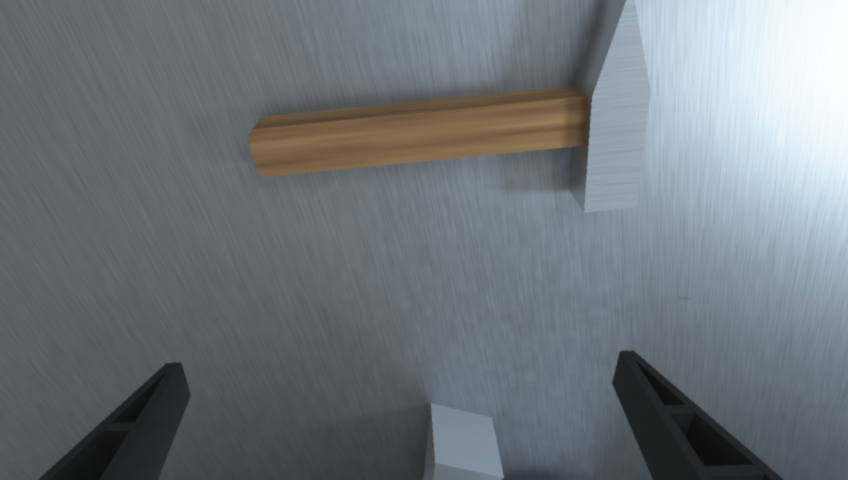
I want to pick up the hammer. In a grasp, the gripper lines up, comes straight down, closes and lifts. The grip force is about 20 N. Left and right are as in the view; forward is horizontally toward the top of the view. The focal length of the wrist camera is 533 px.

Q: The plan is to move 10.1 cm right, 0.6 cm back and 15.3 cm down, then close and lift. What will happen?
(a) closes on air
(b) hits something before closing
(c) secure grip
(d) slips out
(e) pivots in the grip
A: b

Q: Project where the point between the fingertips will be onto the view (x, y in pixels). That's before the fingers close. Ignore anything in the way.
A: [622, 137]
